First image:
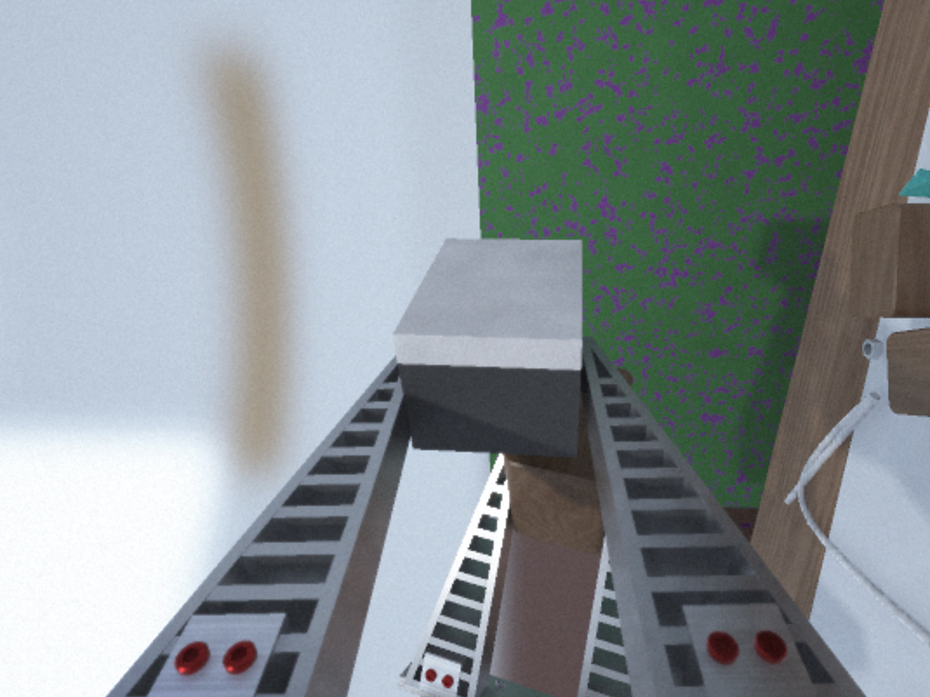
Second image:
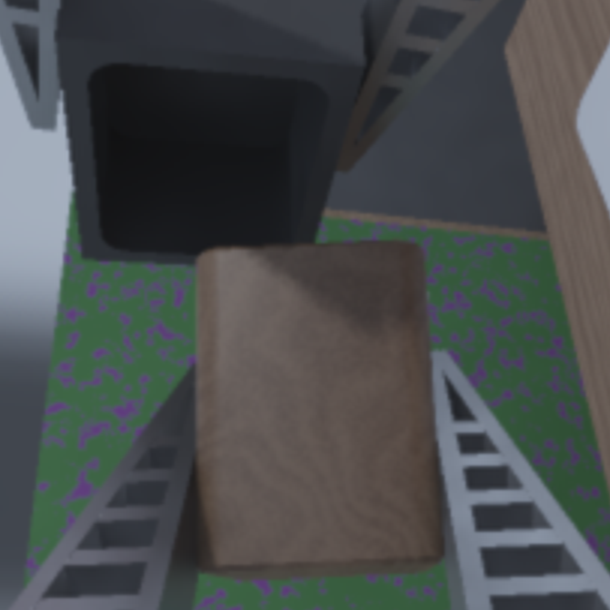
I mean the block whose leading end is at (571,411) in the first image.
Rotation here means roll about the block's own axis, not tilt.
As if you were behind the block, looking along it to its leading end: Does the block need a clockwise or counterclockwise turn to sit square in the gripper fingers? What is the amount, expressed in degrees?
0°
